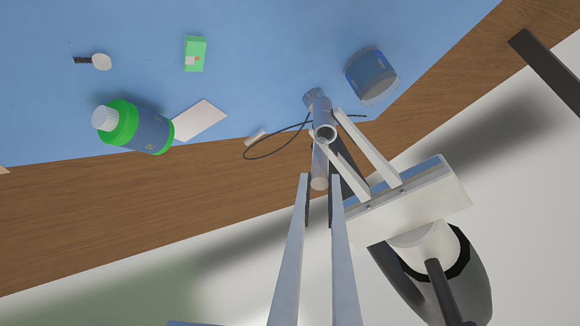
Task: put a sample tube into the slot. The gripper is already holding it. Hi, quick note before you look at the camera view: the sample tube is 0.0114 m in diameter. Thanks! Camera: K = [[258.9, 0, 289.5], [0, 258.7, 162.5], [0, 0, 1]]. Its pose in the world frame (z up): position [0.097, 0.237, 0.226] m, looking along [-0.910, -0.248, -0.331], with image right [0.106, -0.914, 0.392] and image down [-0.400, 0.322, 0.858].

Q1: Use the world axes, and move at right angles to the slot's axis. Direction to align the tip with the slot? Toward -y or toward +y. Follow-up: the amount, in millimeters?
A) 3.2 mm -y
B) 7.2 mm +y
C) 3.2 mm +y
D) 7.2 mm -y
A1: A
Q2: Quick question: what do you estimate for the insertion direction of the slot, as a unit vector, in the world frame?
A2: [-0.46, -0.44, -0.77]
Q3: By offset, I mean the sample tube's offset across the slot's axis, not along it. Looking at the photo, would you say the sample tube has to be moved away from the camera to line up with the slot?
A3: No
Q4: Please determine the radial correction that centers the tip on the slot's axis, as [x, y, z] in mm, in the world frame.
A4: [5.8, -3.2, -1.6]
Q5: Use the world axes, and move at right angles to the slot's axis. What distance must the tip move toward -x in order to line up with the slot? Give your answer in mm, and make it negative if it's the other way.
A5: -5.8
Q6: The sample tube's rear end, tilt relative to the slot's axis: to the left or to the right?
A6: Left
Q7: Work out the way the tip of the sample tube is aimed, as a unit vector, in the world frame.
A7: [-0.44, -0.49, -0.75]
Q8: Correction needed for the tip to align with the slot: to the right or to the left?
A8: Right
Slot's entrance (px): (325, 134)
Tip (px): (320, 142)
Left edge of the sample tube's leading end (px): (314, 142)
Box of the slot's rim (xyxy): [317, 127, 333, 141]
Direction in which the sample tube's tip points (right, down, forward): [0.11, -0.62, 0.77]
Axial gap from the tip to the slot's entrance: 1.6 mm
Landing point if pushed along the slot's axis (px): (320, 141)
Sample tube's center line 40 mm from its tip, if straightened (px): (323, 177)
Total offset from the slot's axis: 6.9 mm
